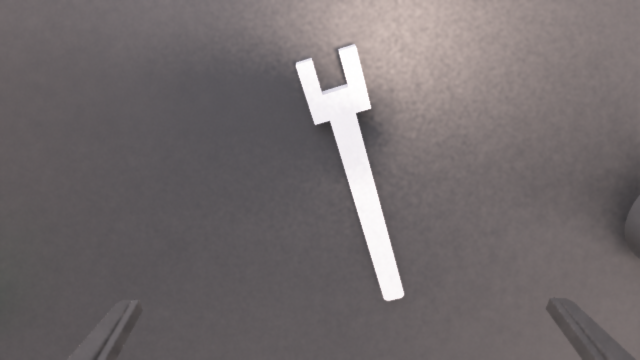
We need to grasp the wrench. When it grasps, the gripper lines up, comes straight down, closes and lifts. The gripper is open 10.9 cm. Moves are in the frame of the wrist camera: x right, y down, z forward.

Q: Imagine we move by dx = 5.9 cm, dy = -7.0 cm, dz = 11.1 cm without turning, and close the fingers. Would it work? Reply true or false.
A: false
